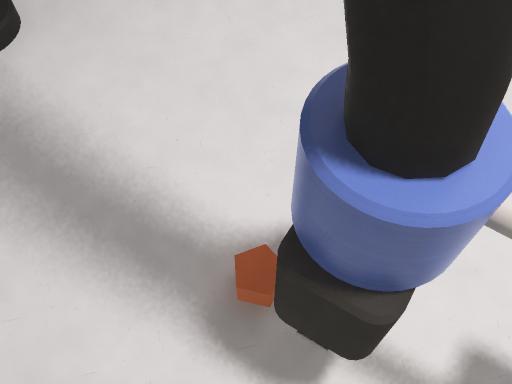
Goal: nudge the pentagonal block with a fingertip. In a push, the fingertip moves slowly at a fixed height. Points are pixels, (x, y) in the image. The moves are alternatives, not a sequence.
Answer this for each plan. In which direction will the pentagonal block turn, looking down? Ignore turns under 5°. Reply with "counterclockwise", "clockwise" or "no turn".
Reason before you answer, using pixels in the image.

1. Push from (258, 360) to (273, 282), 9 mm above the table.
Center of mass: (258, 276)
Looking along the push, its line passes 10 mm right of the center of mass.
Pushing on the right turns it counterclockwise.
Answer: counterclockwise

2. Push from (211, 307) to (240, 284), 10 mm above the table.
Center of mass: (258, 276)
Looking along the push, its line passes 4 mm left of the center of mass.
That leaves almost no lever to turn it.
Answer: no turn

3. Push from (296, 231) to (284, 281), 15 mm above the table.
Center of mass: (258, 276)
Looking along the push, its line passes 17 mm left of the center of mass.
Pushing on the left turns it clockwise.
Answer: clockwise
